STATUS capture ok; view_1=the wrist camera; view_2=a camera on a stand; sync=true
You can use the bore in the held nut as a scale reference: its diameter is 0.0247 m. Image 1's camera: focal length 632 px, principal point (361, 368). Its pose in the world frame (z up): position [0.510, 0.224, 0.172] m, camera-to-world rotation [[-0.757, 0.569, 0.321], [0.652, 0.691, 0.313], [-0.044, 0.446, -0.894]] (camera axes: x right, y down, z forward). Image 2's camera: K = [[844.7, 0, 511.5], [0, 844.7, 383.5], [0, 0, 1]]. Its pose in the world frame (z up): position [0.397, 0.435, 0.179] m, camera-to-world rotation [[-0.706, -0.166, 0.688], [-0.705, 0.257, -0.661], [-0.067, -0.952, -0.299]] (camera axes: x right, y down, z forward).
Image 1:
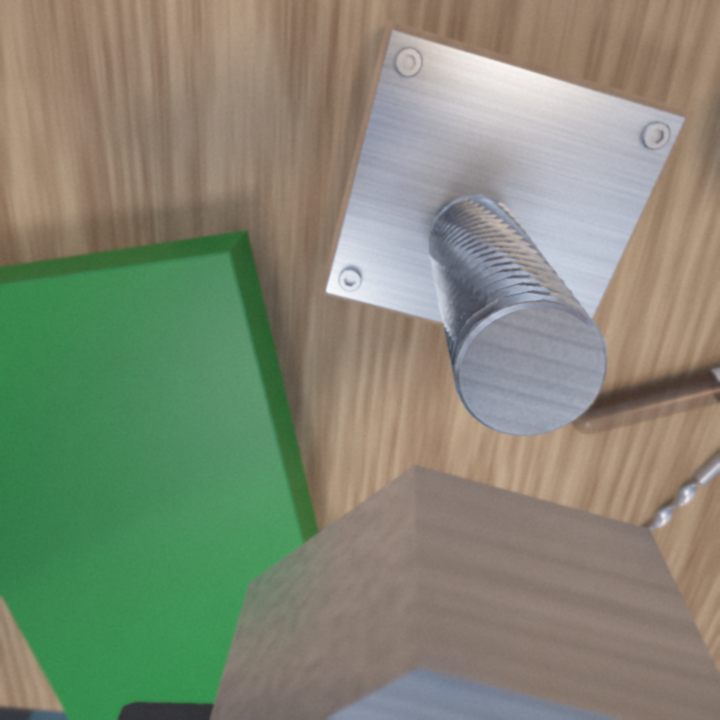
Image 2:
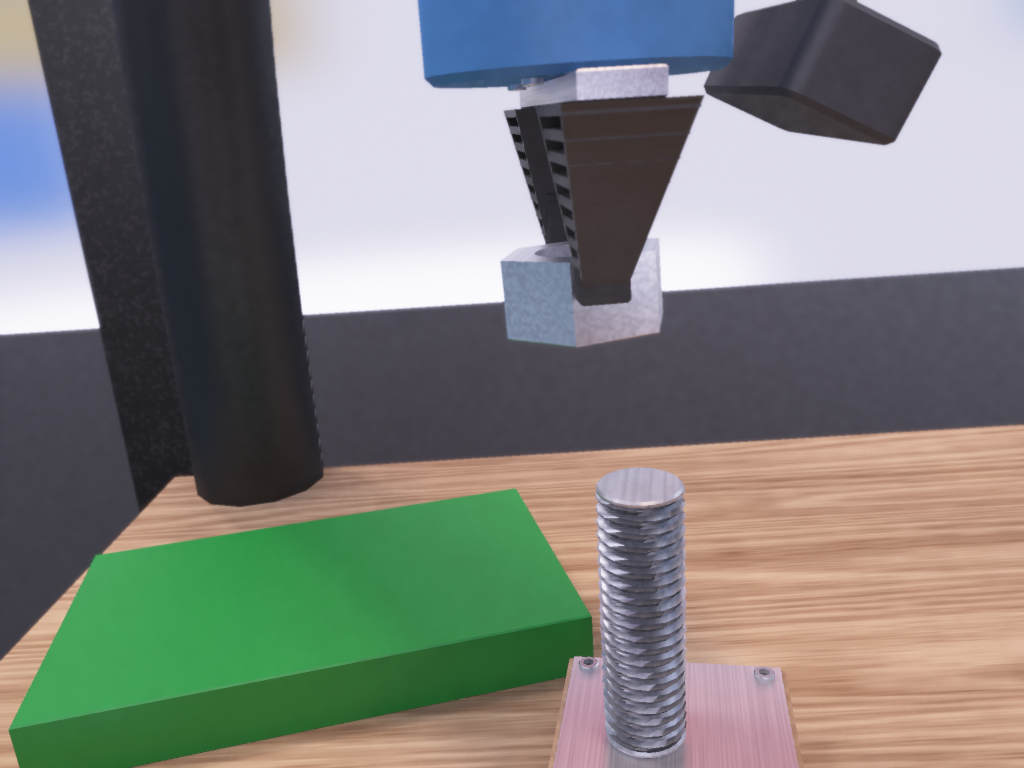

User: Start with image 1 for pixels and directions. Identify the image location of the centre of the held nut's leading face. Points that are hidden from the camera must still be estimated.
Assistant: (458, 633)
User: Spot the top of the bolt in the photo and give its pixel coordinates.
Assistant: (531, 374)
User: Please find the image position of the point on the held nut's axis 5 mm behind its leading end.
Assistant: (462, 676)
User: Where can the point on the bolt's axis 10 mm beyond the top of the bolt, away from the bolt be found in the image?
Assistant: (545, 407)
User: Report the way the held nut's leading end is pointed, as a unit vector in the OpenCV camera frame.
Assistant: [0.07, -0.47, 0.88]
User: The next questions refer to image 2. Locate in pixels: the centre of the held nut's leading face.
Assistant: (587, 326)
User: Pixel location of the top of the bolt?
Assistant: (639, 484)
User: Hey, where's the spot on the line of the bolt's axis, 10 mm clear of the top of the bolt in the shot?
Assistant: (638, 448)
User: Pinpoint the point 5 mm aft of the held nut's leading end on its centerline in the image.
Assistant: (586, 307)
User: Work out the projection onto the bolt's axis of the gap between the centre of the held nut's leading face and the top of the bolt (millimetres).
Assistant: 40
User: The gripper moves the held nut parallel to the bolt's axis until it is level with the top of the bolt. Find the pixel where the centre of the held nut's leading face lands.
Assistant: (593, 466)
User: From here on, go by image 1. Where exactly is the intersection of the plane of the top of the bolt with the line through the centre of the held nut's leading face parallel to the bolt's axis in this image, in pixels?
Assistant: (435, 427)
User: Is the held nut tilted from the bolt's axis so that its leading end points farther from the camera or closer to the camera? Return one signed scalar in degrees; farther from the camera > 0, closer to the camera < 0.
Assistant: -1
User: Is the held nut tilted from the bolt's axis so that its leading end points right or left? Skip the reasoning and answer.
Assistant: Right
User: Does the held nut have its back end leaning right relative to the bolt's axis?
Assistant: No
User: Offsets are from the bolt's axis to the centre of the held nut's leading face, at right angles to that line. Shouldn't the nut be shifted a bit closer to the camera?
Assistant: Yes
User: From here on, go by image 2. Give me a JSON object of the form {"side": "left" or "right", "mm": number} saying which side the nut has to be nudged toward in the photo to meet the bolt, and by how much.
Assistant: {"side": "right", "mm": 12}
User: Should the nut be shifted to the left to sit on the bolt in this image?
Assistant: No
